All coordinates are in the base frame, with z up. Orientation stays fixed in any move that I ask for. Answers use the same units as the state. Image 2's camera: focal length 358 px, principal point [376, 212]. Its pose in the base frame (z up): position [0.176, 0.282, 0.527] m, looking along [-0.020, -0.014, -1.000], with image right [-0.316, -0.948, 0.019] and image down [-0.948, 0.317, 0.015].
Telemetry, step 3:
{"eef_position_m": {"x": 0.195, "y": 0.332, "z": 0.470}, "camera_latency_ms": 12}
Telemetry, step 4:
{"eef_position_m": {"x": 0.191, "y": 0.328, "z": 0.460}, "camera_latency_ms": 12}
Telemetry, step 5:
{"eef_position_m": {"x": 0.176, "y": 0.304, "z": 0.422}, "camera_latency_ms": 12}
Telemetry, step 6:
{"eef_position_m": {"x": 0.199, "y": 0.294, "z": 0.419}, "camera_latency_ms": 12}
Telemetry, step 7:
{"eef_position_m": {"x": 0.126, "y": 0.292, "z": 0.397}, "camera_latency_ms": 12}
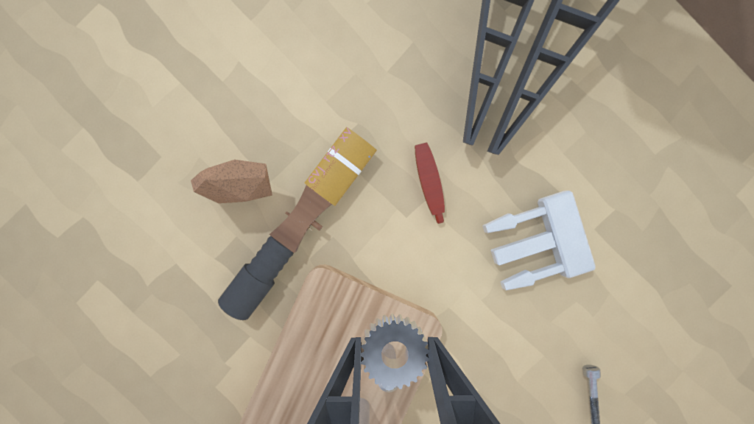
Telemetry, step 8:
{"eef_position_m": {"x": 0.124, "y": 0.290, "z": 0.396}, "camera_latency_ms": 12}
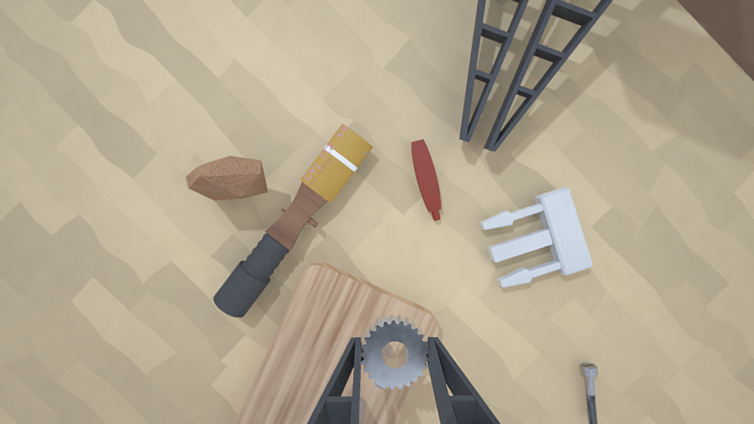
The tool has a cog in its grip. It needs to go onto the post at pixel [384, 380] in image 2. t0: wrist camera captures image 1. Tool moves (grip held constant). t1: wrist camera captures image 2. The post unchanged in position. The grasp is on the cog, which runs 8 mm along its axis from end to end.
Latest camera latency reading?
12 ms

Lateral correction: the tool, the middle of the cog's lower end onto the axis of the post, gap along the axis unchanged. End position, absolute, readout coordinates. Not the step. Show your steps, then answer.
Now at {"x": 0.124, "y": 0.290, "z": 0.396}
Move by {"x": -0.012, "y": 0.007, "z": 0.000}
x: 0.124 - 0.012 = 0.112
y: 0.290 + 0.007 = 0.297
z: 0.396 + 0.000 = 0.396
Answer: {"x": 0.112, "y": 0.297, "z": 0.396}

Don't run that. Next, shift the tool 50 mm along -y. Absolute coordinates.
{"x": 0.124, "y": 0.240, "z": 0.396}
